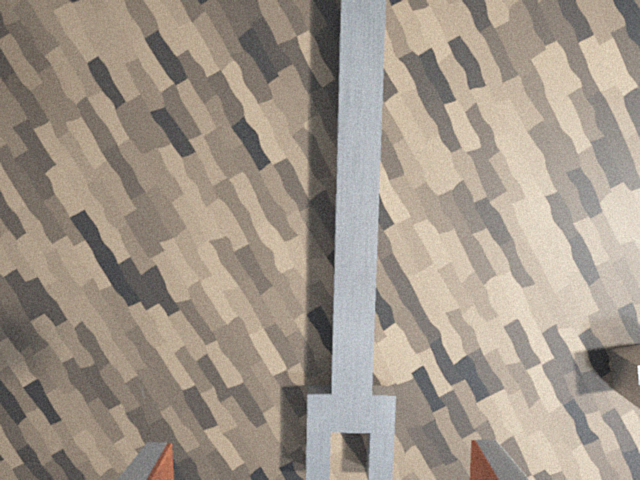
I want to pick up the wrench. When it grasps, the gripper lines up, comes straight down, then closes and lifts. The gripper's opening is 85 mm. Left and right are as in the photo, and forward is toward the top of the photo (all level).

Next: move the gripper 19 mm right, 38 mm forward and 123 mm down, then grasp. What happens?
It's held firmly, and lifts cleanly.

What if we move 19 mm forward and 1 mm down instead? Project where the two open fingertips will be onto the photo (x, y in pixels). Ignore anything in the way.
(172, 415) and (471, 412)

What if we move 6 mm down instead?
(179, 466) and (463, 463)
